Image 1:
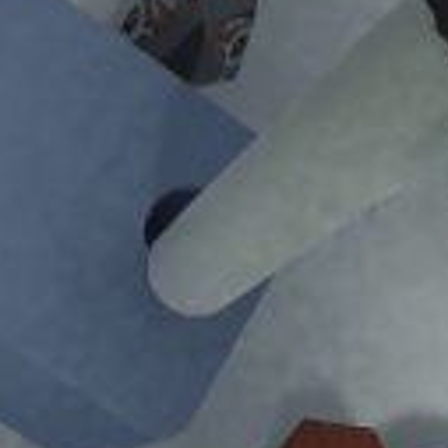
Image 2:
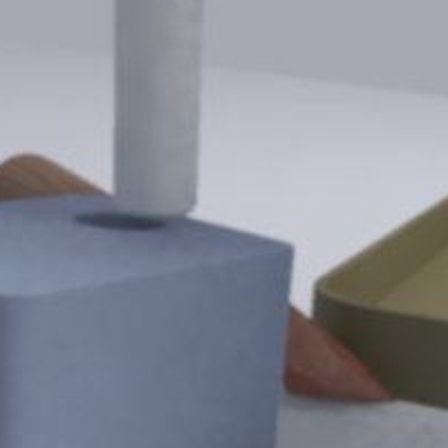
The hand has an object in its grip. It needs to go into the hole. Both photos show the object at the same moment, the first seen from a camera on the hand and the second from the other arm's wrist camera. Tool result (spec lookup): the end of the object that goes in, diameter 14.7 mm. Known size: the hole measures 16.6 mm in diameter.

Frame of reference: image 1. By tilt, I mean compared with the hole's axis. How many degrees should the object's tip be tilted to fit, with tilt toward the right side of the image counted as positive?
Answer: -4.0°
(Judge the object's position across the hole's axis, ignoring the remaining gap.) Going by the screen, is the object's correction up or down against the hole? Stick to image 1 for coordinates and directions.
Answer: The correction is up on the screen.
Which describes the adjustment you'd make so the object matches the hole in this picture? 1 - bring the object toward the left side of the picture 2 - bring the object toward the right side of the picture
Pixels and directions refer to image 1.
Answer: 2
